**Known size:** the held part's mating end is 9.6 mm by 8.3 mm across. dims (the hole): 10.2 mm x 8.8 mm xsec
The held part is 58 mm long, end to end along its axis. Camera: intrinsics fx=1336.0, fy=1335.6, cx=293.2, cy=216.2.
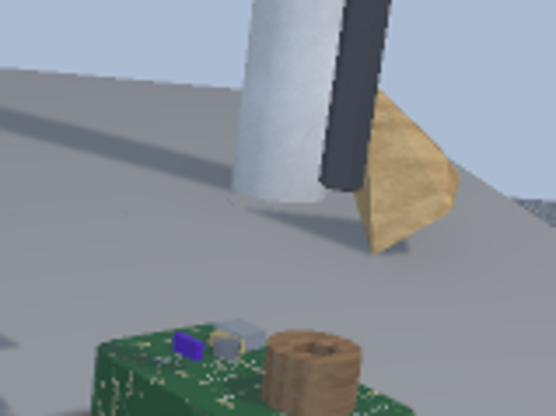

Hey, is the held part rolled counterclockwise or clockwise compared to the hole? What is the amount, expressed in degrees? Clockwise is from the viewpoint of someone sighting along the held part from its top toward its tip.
Unclear from this view: somewhere between 24.0 degrees clockwise and 12.0 degrees counterclockwise. I'd look again from closer, or from another side.
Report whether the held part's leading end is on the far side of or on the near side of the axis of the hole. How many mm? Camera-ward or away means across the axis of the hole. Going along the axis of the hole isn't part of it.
Can't tell exactly from this view: somewhere between 8 mm to the near side and 2 mm to the far side. A closer look or another angle would help.
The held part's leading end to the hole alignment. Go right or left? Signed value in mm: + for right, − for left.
-1
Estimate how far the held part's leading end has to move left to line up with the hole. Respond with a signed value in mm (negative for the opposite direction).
1
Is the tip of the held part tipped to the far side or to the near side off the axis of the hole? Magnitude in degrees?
0.3 degrees to the far side
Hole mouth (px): (315, 346)
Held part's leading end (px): (340, 187)
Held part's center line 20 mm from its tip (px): (354, 93)
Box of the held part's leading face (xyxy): [321, 182, 358, 191]
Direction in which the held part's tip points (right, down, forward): [-0.14, 0.96, 0.23]
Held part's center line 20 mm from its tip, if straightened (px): (352, 92)
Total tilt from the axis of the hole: 0.9 degrees
